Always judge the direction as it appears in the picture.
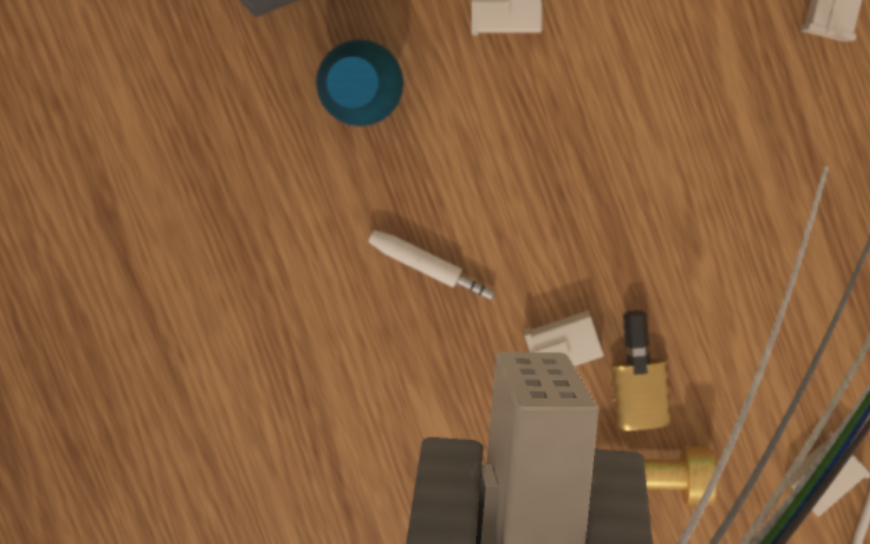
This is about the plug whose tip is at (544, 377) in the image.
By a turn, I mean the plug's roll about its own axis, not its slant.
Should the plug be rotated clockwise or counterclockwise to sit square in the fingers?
clockwise
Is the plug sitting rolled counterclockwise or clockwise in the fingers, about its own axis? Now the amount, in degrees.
10° counterclockwise
